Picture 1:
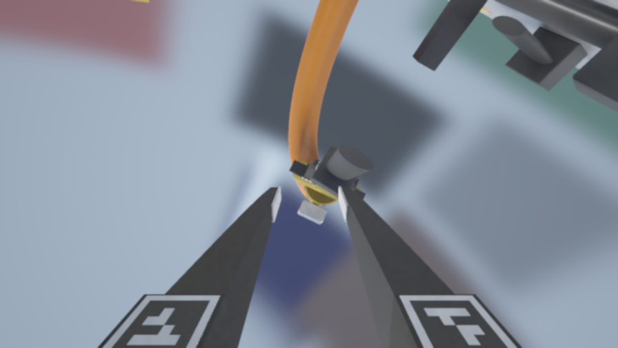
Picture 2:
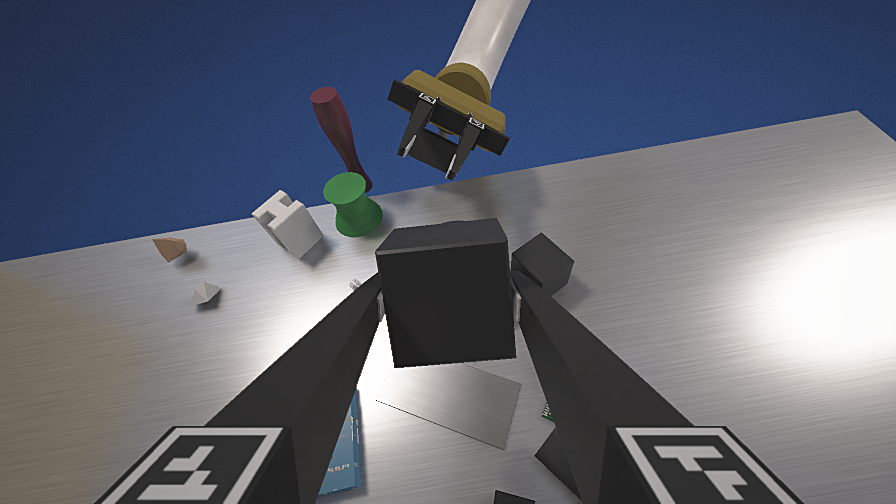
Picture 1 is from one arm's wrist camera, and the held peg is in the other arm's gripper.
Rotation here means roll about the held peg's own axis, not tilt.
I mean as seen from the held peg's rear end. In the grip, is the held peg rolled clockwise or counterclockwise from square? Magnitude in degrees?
6° counterclockwise
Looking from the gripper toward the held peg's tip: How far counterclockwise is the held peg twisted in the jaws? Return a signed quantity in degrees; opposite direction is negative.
6
